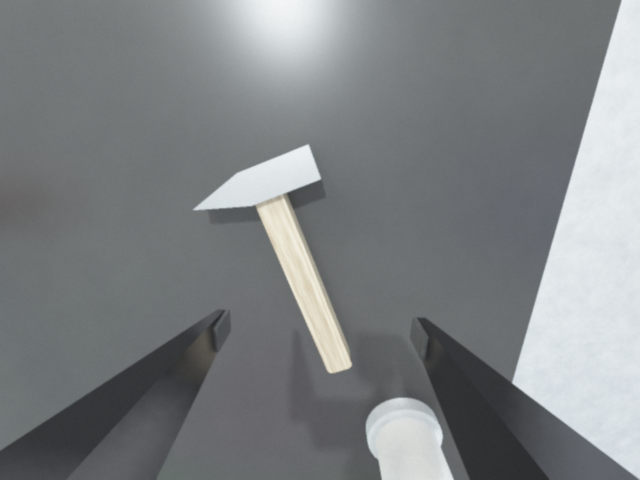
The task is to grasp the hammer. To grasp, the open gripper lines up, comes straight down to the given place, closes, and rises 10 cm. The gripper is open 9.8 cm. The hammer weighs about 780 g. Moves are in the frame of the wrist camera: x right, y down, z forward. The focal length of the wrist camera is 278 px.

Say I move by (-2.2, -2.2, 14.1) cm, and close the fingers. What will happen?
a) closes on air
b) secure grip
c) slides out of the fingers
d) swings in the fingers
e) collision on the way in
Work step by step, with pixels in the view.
Open fingertips: (252, 260) and (345, 264)
Their height above the table: 0.8 cm
Way in: clear.
The fingers overlap it by 1.6 cm from their tips.
Width at the pads: 3.4 cm
Once gripped, the pads press on it about 20° from head-on.
Weight: about 780 g
Center of mass: (272, 192), 7.7 cm horizontally from the middle of where it's gripped
That's more twist than the pads can resist.
Answer: d

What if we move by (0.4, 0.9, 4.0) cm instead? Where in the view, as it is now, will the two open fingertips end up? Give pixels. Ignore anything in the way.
(254, 316) and (397, 322)
